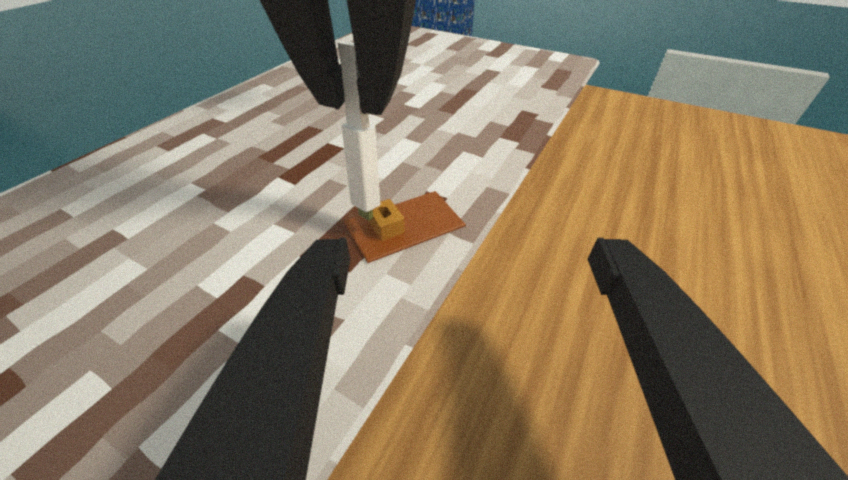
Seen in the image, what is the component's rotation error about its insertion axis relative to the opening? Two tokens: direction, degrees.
anticlockwise 20
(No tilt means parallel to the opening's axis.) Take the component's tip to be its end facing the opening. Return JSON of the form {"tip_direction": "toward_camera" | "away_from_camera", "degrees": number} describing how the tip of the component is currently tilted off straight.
{"tip_direction": "toward_camera", "degrees": 8}
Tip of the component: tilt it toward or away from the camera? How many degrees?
Away, 8°
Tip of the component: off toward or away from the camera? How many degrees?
Toward, 8°
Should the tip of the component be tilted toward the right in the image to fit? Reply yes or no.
yes
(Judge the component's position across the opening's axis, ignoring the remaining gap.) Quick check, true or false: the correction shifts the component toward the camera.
False
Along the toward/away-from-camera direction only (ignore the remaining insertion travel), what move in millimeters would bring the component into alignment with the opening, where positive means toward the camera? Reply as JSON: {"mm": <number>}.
{"mm": -3.0}
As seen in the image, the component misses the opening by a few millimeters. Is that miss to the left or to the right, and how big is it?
To the left, 9.6 mm
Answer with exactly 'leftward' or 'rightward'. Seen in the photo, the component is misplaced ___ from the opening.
leftward
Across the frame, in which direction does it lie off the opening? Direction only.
left
